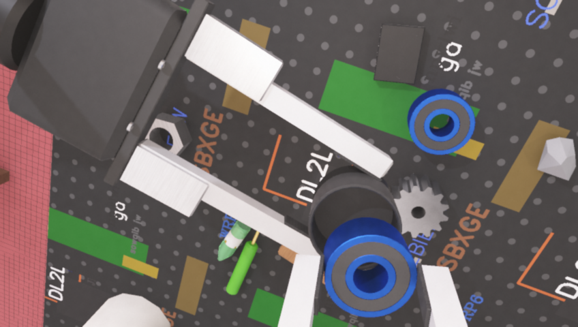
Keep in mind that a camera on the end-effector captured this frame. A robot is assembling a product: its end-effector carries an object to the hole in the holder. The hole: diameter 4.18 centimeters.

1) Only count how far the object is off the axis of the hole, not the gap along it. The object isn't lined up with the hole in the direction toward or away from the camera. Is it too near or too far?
Too far
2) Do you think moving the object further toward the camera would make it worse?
No
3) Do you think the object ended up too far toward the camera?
No
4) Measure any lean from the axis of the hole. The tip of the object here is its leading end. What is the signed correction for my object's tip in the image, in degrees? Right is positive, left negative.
3.3°
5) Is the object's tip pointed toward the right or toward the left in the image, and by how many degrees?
Toward the left, 3.3°
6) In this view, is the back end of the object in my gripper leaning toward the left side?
No
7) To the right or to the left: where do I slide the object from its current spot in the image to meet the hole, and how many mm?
To the left, 4 mm
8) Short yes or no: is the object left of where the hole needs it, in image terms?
No
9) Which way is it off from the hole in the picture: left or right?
Right
